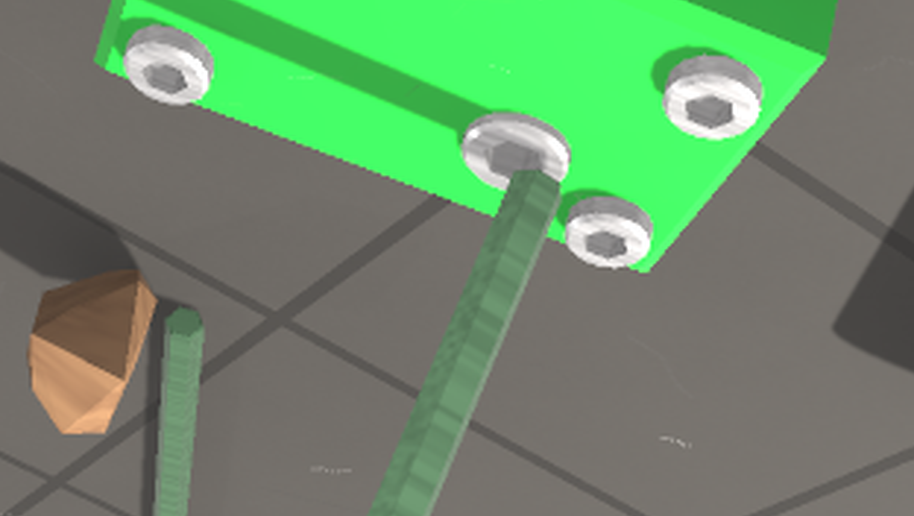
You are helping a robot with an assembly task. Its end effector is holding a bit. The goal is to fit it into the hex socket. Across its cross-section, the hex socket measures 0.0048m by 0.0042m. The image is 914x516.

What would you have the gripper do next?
Tilt the bit's back end 8 deg to the right and 6 deg toward the viewer, pivoting on its tip. Twist it 10 deg anticlockwise, as seen from its back end. Move the bit 2.2 mm to the left. Then slide it straight in.
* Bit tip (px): (538, 183)
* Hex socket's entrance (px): (513, 161)
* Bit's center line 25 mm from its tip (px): (417, 472)
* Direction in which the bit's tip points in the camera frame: [0.38, -0.90, 0.23]
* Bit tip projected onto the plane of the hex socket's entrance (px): (542, 167)
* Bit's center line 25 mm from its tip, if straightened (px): (468, 471)
